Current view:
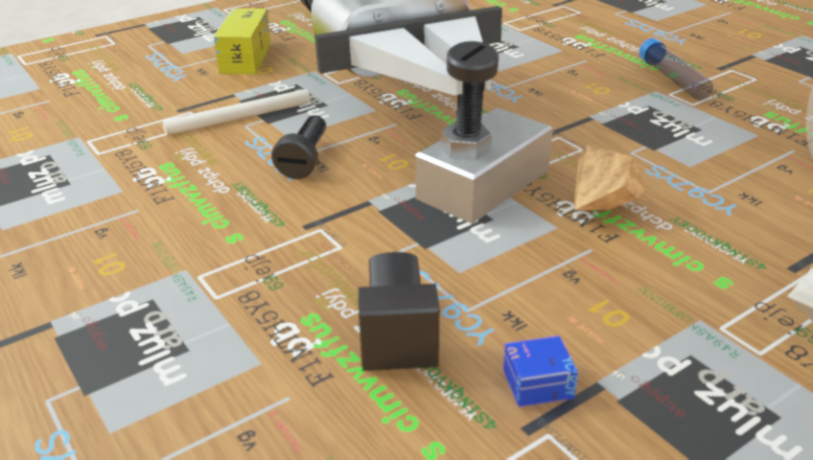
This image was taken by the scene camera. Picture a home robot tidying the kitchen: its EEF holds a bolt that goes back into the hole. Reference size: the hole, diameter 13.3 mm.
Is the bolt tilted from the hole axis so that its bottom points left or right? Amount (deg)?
Left, 1°
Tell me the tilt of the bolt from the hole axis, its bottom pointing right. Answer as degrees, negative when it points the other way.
-1
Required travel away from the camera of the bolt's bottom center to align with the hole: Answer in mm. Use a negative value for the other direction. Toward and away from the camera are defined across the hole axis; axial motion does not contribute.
-0.4
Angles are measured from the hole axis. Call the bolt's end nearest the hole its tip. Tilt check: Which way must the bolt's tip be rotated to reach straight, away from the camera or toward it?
The tip must be rotated 9° toward the camera.
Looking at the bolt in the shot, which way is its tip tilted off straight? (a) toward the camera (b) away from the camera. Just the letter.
b
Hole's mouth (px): (466,131)
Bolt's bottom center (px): (468,129)
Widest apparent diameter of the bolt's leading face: 25 px
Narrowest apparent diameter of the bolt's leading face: 15 px
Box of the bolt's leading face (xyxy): [455, 121, 480, 136]
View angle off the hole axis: 62°
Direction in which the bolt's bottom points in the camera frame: [0.00, 0.72, 0.69]
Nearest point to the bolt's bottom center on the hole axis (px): (466,129)
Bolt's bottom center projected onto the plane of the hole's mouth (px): (468,131)
